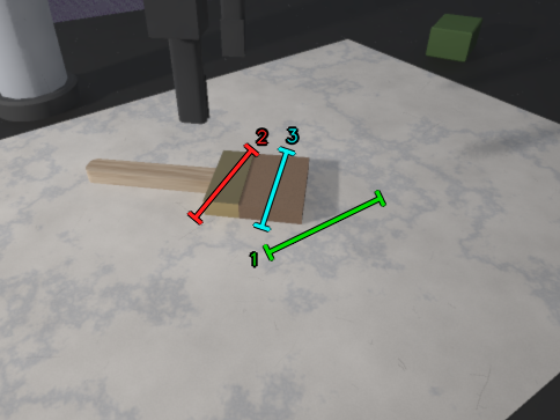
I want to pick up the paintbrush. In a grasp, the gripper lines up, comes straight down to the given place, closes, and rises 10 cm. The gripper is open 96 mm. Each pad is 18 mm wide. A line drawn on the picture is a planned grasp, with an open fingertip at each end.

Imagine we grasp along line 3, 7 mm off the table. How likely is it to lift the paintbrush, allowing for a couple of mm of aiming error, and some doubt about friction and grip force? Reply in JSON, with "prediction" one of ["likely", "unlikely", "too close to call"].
{"prediction": "likely"}
